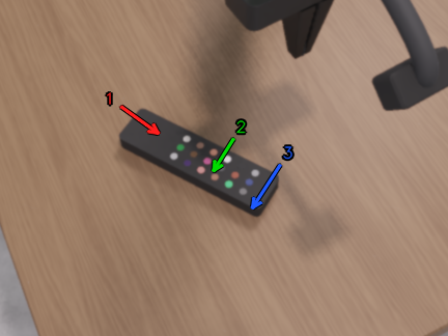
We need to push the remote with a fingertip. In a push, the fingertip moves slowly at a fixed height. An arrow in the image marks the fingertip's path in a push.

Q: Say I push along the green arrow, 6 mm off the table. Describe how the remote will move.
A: It slides, and turns clockwise by about 20° (seen from above).
